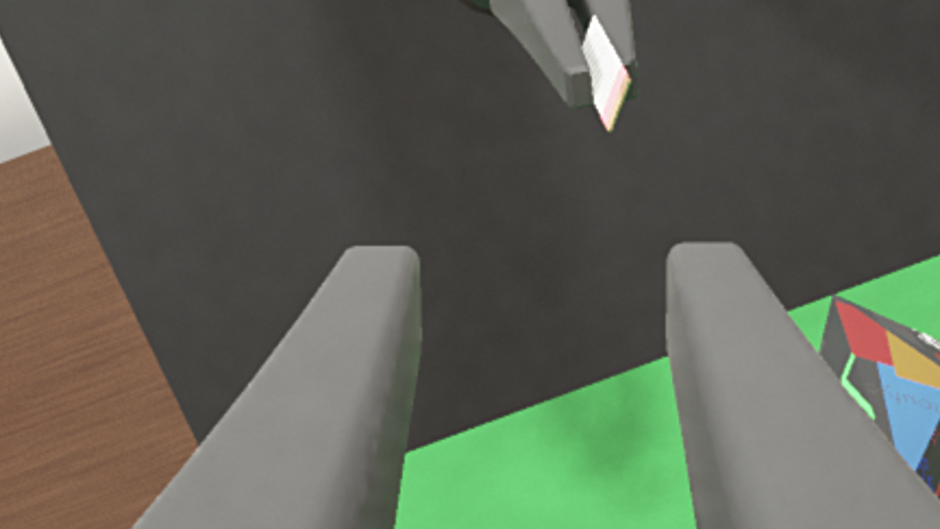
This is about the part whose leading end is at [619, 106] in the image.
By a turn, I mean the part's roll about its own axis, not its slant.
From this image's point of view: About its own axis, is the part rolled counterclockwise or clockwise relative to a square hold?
Clockwise
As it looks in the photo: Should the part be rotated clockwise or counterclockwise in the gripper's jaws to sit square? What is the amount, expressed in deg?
Counterclockwise, 27 degrees
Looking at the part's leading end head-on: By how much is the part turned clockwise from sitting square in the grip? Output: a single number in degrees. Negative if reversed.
+27
